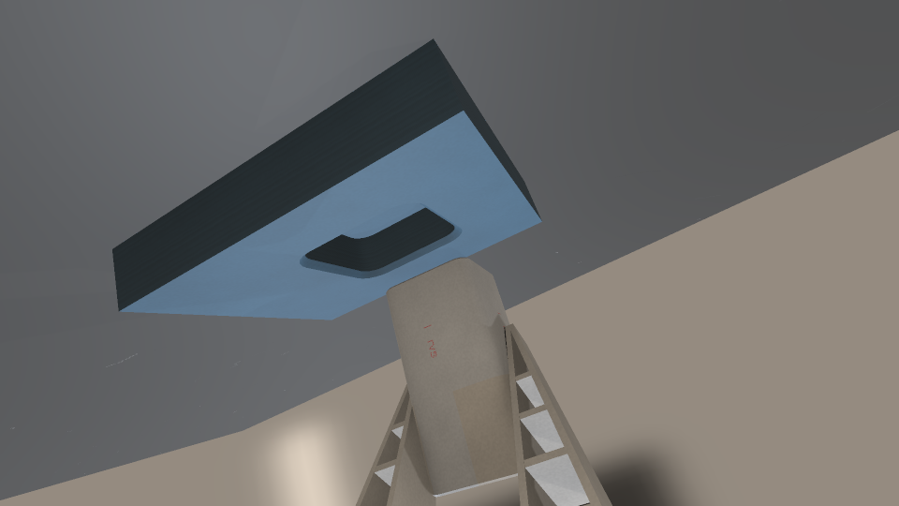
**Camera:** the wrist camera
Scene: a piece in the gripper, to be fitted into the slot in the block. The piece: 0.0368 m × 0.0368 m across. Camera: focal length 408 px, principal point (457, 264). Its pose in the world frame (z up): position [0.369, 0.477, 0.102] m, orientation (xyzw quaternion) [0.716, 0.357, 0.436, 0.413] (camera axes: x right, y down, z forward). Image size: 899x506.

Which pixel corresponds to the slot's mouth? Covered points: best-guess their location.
(387, 246)

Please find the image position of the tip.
(441, 283)

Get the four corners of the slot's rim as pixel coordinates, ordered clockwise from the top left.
(297, 262), (409, 202), (462, 234), (372, 278)

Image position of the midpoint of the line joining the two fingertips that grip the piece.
(469, 356)

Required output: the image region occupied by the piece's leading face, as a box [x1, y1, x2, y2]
[382, 254, 493, 305]

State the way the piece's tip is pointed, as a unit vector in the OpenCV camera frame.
[-0.28, -0.89, 0.37]

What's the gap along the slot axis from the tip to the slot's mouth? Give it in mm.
6.5 mm

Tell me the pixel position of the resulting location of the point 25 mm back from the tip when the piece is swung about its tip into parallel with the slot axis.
(461, 340)

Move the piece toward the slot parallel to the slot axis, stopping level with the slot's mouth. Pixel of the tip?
(436, 268)

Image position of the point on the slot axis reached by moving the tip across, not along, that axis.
(393, 265)

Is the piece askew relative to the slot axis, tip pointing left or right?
Right

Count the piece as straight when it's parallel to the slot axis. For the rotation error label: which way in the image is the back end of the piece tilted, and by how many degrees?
Left, 3°

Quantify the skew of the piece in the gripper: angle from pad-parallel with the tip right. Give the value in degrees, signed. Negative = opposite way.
3

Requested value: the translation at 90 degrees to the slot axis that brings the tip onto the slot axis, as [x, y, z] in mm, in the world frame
[-43.2, 2.4, 0.0]

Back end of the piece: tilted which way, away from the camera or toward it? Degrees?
Toward the camera, 5°

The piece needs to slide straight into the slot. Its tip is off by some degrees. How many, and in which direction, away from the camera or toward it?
5 degrees, away from the camera.

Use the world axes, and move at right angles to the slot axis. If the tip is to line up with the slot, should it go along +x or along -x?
-x

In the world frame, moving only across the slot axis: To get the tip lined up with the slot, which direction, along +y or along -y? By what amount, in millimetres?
2.4 mm +y

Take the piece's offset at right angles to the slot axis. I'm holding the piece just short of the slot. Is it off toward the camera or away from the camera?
It's off away from the camera.

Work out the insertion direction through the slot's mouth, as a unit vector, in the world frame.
[0.00, 0.00, -1.00]

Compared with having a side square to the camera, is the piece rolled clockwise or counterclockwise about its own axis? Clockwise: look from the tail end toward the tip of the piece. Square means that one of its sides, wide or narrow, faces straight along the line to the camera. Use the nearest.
Counterclockwise
